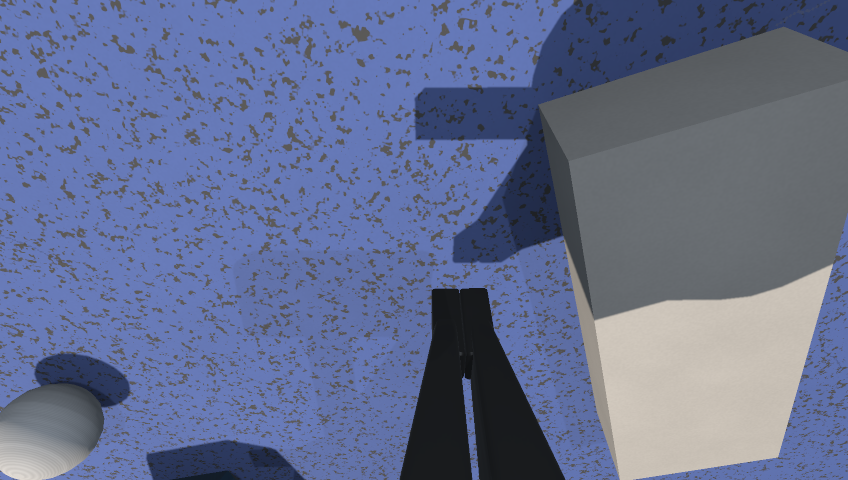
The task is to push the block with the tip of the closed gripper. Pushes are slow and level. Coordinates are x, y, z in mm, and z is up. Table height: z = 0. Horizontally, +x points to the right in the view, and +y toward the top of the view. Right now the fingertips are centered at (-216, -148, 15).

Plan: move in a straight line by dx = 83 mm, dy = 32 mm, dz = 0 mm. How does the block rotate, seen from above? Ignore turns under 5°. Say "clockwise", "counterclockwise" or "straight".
clockwise

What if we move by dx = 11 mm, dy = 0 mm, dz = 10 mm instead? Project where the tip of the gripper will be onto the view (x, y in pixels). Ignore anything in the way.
(504, 327)

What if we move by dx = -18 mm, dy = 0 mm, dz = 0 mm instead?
(393, 301)

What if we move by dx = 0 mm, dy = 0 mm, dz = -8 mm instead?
(456, 280)

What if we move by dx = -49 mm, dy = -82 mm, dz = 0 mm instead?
(320, 453)
